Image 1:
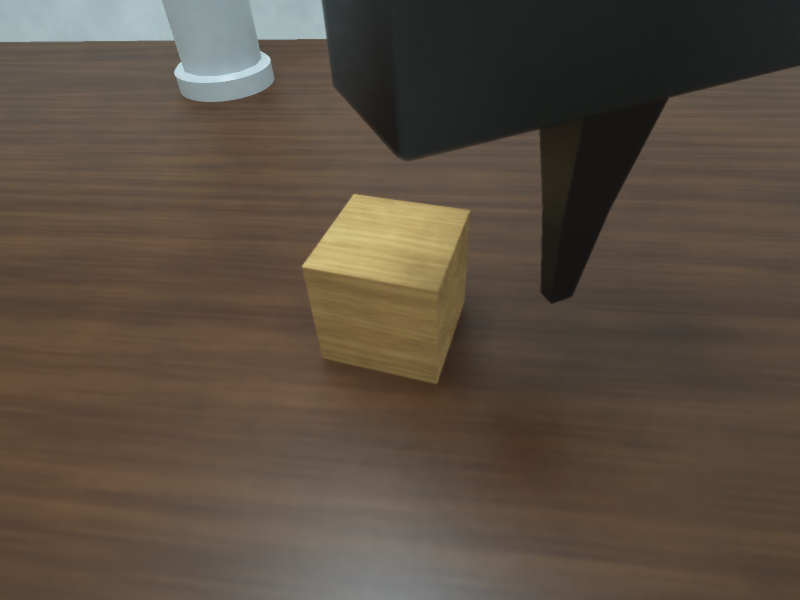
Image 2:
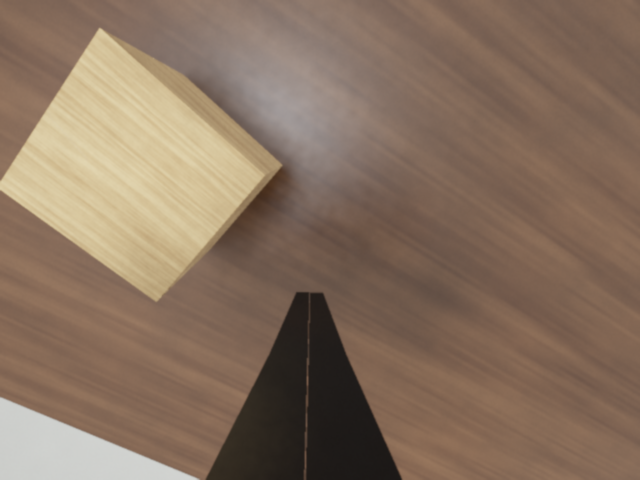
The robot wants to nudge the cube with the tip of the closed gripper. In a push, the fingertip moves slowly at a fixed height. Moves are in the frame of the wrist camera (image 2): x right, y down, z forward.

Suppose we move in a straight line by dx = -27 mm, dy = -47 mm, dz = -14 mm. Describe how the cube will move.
It slides, and turns counterclockwise by about 25° (seen from above).
